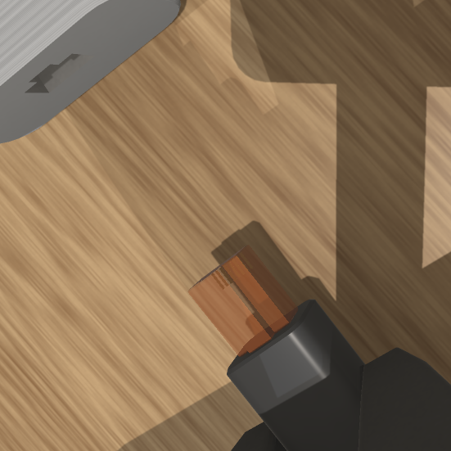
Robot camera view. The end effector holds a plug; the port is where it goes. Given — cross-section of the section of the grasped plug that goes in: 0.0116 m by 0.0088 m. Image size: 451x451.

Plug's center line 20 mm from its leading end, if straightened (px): [280, 361]
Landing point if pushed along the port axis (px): [79, 56]

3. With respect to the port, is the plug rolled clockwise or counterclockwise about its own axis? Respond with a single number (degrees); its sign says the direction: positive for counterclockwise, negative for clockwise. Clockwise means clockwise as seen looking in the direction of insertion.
0
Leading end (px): [218, 267]

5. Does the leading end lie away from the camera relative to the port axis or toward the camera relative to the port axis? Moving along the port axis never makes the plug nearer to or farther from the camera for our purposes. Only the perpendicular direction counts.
Toward
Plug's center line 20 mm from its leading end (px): [287, 355]
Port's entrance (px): [60, 74]

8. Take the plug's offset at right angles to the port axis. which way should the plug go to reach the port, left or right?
left

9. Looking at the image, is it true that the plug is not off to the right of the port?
No

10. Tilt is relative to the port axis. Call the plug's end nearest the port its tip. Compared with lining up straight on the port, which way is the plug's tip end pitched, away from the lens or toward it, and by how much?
Toward the lens, 2°
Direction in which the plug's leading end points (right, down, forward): [-0.60, -0.79, -0.07]

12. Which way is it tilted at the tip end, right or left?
left

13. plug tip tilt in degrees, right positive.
-5
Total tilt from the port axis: 5 degrees
